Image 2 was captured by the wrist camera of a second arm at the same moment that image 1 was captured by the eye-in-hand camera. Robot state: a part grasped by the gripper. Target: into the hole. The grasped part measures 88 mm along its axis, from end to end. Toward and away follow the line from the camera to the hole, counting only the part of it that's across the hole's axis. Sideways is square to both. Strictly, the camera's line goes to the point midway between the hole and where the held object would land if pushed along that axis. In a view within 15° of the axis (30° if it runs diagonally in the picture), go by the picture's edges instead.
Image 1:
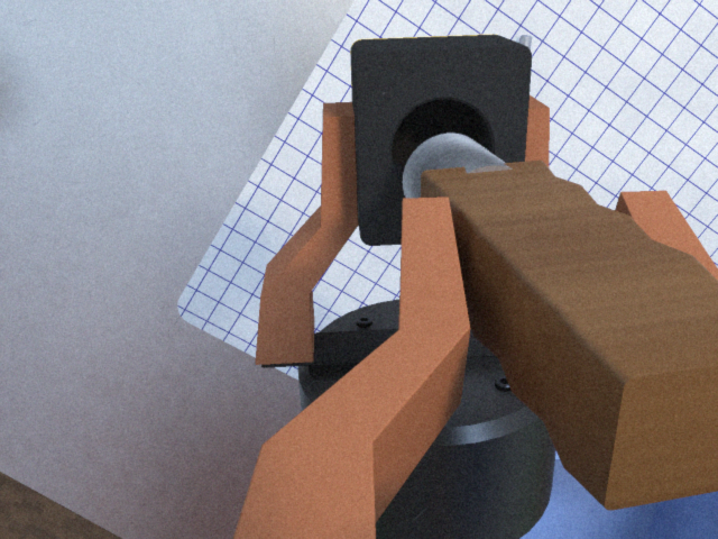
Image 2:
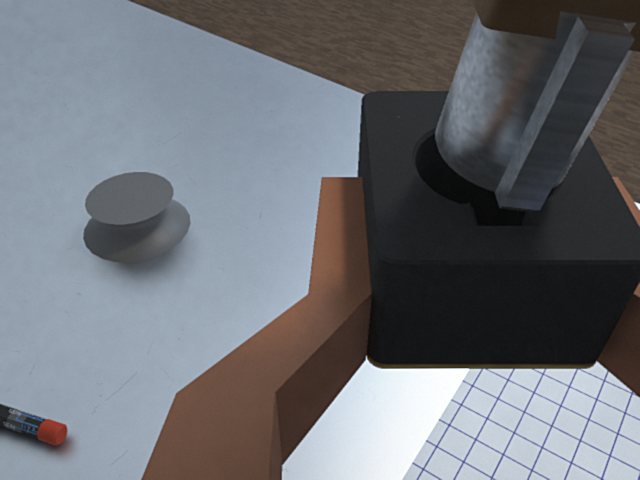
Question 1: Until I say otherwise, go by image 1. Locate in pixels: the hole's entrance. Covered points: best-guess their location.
[442, 151]
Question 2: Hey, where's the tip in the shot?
[445, 176]
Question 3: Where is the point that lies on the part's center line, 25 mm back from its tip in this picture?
[486, 216]
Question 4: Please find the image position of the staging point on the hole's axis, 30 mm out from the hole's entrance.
[468, 191]
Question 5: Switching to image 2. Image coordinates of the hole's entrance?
[486, 162]
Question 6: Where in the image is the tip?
[498, 153]
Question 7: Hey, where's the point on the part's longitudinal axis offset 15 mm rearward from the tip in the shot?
[539, 61]
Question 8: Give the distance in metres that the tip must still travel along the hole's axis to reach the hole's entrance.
0.005 m
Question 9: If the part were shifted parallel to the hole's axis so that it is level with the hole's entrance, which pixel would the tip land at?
[491, 179]
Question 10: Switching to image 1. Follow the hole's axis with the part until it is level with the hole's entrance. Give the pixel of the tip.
[441, 170]
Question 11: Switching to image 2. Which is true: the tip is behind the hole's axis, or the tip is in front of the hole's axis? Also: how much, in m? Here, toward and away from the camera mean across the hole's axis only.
0.004 m in front
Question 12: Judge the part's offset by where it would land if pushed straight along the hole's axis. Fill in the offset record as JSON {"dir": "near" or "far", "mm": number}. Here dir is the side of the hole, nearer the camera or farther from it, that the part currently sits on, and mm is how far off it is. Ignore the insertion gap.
{"dir": "near", "mm": 4}
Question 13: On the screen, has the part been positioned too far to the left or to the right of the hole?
It has been positioned too far to the right.
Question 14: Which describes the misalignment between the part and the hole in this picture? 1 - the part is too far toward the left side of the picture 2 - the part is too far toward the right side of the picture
2
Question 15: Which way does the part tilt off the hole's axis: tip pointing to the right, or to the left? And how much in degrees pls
9° left
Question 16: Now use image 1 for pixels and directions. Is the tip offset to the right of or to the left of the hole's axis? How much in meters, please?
0.002 m left
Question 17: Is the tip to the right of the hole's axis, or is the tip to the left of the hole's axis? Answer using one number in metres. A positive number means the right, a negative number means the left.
-0.002
